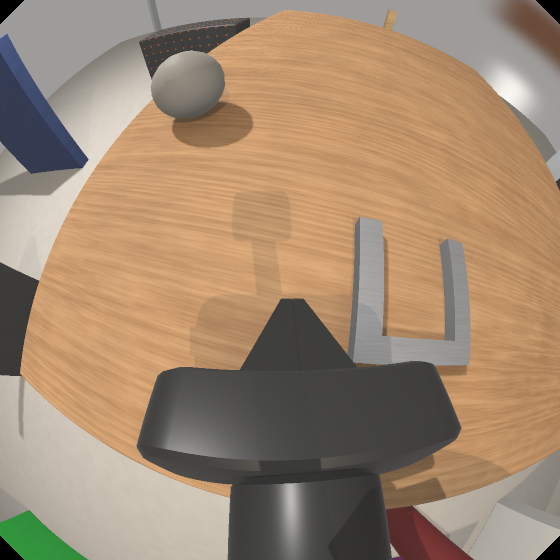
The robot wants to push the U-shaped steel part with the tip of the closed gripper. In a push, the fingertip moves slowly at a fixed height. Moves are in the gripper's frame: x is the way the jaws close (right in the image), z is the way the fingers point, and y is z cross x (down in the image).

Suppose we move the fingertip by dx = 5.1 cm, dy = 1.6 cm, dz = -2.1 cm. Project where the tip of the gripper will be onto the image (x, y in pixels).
[379, 345]

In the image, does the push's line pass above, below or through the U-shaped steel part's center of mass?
Below it

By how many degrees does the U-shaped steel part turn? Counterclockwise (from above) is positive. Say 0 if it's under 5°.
19

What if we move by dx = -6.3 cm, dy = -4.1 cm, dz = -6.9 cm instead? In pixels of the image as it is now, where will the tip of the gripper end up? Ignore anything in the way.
[90, 345]

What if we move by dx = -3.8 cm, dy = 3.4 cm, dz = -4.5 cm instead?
[222, 402]

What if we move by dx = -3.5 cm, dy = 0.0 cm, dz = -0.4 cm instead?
[229, 306]
